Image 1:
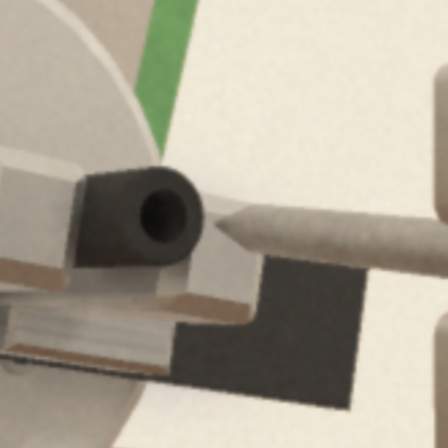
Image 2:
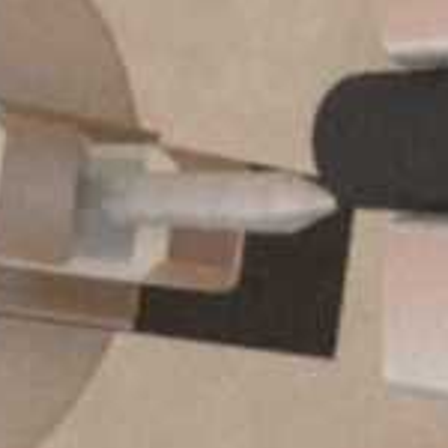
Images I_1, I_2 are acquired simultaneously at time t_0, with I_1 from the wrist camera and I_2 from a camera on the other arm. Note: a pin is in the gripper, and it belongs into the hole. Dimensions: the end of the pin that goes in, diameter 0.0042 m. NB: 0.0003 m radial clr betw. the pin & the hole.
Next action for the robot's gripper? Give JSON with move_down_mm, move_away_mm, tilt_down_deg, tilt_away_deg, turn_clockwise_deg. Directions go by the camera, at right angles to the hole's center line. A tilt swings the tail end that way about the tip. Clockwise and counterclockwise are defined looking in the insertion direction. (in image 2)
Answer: {"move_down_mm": -4.0, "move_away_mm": -0.1, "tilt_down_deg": -1, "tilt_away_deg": -5, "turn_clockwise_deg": 0}
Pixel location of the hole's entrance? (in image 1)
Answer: (163, 216)
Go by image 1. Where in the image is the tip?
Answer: (217, 224)
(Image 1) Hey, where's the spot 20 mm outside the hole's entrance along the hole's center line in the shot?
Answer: (296, 207)
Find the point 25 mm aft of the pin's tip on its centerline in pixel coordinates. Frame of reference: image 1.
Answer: (398, 243)
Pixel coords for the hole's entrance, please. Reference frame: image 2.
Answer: (362, 141)
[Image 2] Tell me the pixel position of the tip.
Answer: (338, 202)
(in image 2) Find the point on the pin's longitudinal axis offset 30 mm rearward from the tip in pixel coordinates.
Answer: (131, 198)
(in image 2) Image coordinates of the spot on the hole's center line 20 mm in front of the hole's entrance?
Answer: (189, 142)
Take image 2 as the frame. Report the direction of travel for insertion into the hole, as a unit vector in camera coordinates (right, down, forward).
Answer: [0.53, 0.00, -0.85]
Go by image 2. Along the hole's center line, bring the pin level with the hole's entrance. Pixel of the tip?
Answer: (362, 203)
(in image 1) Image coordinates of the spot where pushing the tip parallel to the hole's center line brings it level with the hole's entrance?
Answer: (202, 224)
